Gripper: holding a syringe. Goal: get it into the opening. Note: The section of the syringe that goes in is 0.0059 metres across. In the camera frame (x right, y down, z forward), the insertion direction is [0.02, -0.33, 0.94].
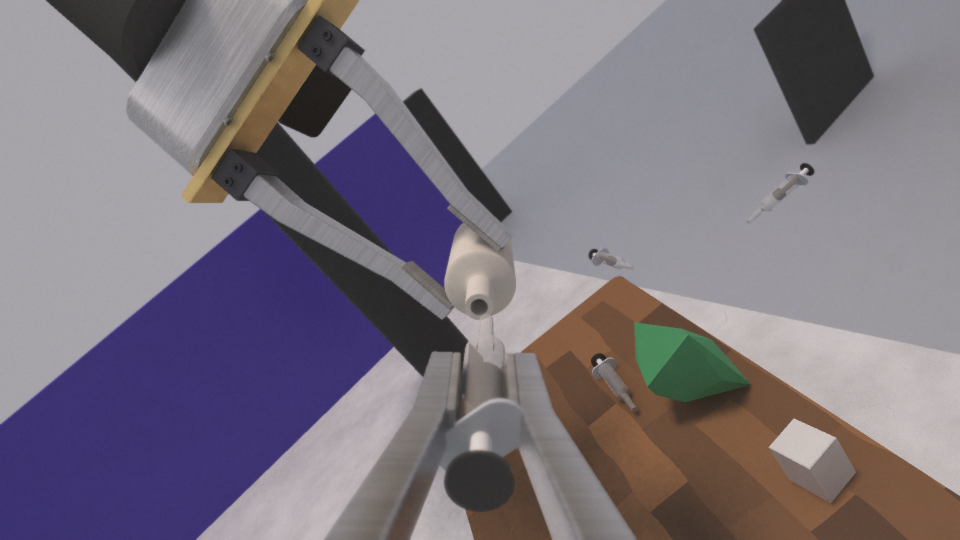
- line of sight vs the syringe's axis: 25°
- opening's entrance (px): [479, 307]
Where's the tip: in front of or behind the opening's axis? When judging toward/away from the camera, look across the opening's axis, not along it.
in front
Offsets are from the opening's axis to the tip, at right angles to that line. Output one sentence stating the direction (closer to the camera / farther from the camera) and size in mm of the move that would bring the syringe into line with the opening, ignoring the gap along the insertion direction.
Move it 3.1 mm farther from the camera.
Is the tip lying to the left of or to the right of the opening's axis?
right
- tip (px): [486, 319]
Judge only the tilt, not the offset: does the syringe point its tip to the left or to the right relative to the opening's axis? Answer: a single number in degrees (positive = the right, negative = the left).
1
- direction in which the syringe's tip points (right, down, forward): [0.03, -0.34, 0.94]
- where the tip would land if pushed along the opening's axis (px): [486, 300]
